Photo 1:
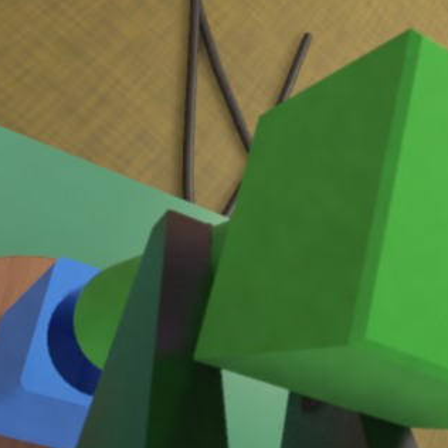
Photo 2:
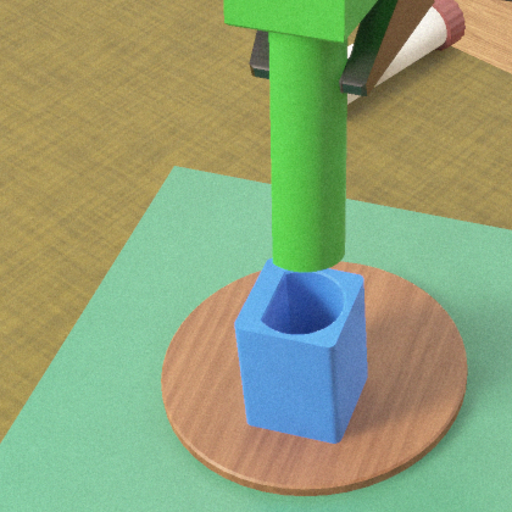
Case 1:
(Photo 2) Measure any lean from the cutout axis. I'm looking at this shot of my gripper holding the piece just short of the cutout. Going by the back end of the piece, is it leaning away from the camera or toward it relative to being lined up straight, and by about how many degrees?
Away from the camera, 11°

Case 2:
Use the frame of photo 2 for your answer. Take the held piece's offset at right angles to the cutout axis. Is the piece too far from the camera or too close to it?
Too far from the camera, by 0.9 mm.

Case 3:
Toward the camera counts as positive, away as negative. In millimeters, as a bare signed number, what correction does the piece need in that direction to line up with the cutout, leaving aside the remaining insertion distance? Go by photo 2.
0.9

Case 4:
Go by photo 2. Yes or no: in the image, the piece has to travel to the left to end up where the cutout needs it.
Yes

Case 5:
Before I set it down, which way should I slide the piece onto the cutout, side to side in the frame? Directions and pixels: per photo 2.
Left

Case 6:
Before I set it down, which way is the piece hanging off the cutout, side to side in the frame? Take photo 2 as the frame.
Right

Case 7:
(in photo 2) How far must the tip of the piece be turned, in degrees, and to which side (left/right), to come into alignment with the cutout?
4 degrees, right

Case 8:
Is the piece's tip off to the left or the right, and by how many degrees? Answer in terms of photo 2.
The left, 4°

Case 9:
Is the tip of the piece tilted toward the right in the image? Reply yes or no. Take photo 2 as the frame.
no
